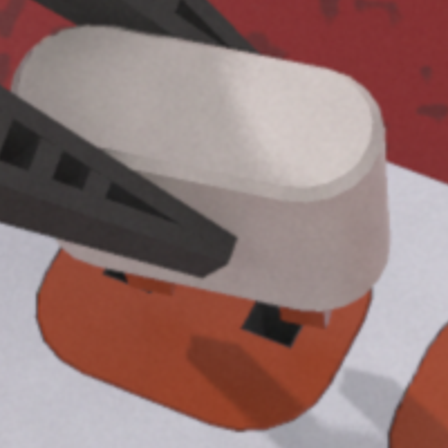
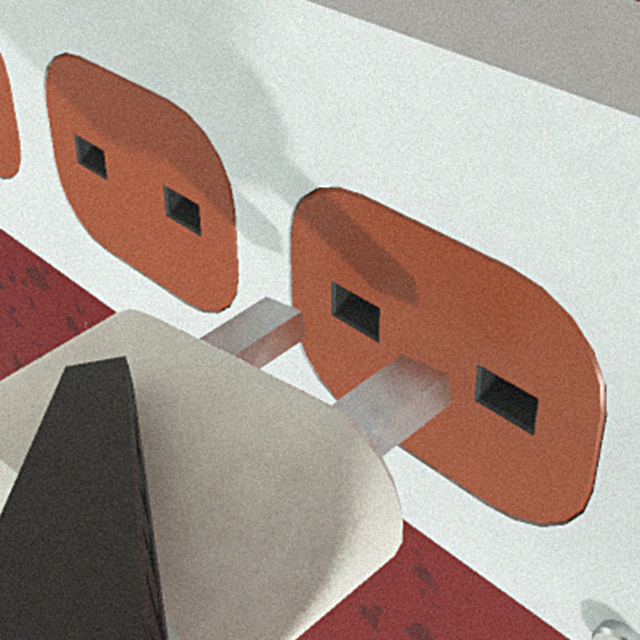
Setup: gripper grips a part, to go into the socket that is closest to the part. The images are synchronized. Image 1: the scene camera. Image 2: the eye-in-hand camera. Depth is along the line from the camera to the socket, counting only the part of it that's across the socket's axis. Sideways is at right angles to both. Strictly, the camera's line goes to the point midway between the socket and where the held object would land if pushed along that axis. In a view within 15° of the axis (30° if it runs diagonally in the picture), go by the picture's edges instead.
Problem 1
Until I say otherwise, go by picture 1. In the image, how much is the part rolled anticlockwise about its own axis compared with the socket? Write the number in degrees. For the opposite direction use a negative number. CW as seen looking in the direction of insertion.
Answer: 10
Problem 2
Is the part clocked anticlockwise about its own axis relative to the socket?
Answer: Yes
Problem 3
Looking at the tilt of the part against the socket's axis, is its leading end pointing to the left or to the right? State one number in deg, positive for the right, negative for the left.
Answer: 0
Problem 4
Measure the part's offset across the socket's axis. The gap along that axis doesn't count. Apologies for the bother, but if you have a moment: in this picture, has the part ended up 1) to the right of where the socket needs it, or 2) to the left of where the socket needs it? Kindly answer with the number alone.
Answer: 1
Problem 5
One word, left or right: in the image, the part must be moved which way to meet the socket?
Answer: left
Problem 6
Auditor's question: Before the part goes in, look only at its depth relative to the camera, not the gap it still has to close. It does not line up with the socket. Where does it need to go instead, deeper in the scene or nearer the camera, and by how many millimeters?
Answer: Deeper in the scene, 4.8 mm
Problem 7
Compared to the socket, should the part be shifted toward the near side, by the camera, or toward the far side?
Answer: Toward the far side, 4.8 mm.
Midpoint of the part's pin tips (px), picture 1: (231, 297)
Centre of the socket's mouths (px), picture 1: (204, 295)
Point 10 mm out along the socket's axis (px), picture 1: (196, 258)
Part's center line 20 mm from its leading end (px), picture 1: (216, 220)
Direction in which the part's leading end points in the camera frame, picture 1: [0.01, 0.44, 0.90]
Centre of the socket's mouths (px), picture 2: (426, 353)
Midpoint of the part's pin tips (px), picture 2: (354, 343)
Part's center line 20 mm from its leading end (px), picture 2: (231, 429)
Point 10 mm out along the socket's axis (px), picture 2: (369, 394)
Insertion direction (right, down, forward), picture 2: [0.78, -0.40, 0.48]
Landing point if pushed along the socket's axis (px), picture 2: (388, 320)
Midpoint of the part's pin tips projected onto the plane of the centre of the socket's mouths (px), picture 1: (235, 319)
